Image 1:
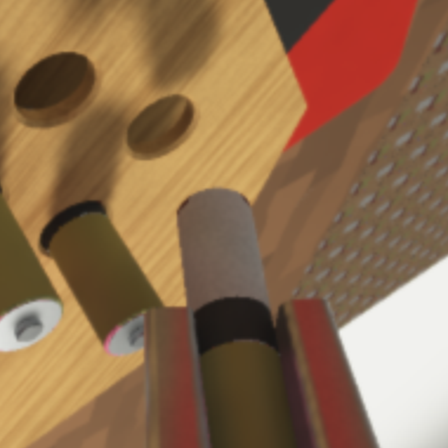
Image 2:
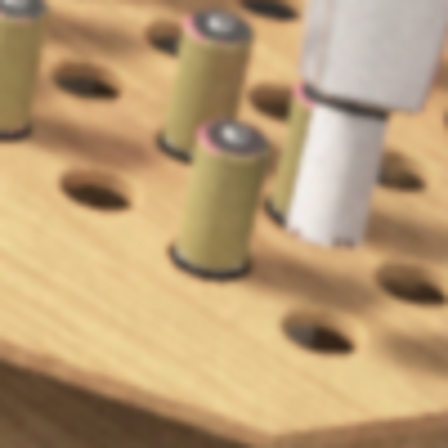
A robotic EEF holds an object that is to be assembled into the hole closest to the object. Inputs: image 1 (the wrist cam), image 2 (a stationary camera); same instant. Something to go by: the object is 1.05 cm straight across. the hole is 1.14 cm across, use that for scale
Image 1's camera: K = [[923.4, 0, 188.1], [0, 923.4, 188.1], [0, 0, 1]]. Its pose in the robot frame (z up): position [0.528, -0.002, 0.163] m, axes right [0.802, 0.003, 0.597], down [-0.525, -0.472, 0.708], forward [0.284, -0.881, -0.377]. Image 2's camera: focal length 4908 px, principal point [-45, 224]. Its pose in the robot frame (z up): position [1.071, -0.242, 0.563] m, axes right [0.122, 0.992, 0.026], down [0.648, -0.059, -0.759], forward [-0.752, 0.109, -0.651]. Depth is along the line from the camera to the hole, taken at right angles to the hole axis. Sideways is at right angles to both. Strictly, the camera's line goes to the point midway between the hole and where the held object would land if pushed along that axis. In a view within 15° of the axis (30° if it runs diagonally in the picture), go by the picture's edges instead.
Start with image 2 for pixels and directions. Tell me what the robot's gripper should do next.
Swing the object's rear end 24.7 deg nearer to the camera, pivoting on its leading end. Shift the object 2.9 mm to the right and 0.6 mm further from the camera. Then push it straight in.
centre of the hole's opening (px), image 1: [162, 128]
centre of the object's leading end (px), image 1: [213, 211]
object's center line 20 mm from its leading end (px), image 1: [231, 331]
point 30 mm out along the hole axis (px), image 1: [275, 281]
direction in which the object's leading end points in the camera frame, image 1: [-0.10, -0.73, 0.68]
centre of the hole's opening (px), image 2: [323, 330]
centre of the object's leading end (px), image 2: [323, 241]
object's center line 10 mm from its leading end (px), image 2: [339, 171]
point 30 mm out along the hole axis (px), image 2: [365, 151]
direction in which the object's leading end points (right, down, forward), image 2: [-0.21, 0.97, 0.14]
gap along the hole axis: 14.7 mm
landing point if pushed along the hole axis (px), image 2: [302, 327]
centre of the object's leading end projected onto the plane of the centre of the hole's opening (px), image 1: [162, 141]
